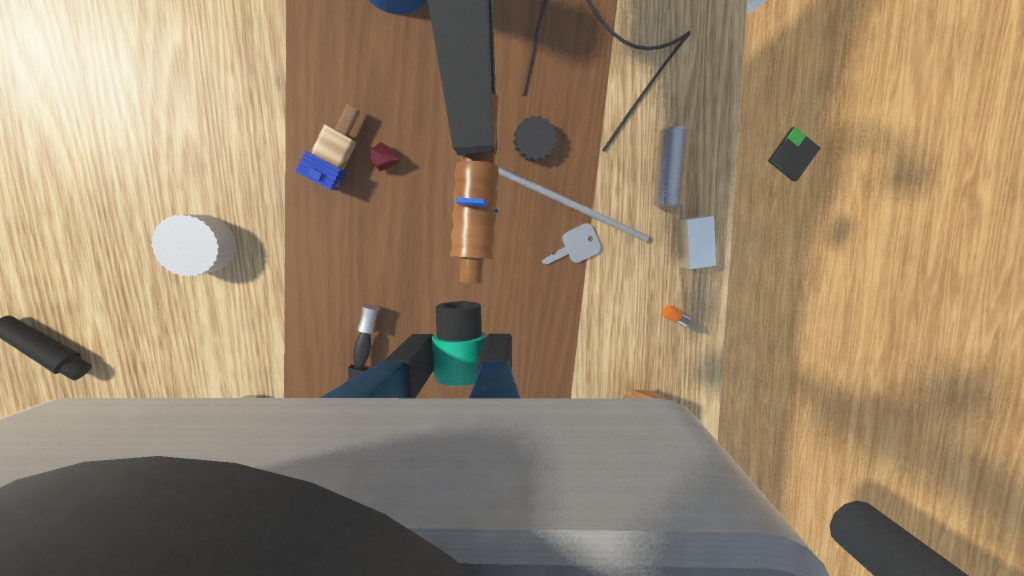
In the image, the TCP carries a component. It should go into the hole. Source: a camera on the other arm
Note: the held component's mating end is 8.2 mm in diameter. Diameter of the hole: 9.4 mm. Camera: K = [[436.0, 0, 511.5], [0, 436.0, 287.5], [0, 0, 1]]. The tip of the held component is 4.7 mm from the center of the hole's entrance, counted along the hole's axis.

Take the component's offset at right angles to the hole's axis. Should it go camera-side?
Yes.
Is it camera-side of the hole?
No.
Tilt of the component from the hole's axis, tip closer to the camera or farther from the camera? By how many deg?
5 degrees closer
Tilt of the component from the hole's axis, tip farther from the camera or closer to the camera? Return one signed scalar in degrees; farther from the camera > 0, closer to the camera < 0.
-5
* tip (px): x=470, y=282
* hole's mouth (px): x=458, y=305
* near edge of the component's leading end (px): x=471, y=283
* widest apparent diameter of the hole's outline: 29 px
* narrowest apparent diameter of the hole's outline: 5 px
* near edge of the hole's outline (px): x=458, y=307
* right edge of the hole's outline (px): x=472, y=304
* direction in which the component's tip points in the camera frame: [-0.06, 1.00, 0.06]
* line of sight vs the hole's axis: 79 degrees
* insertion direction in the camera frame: [0.02, 0.99, 0.15]
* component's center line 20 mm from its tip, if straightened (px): x=469, y=228
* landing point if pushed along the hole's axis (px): x=471, y=295
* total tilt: 7 degrees
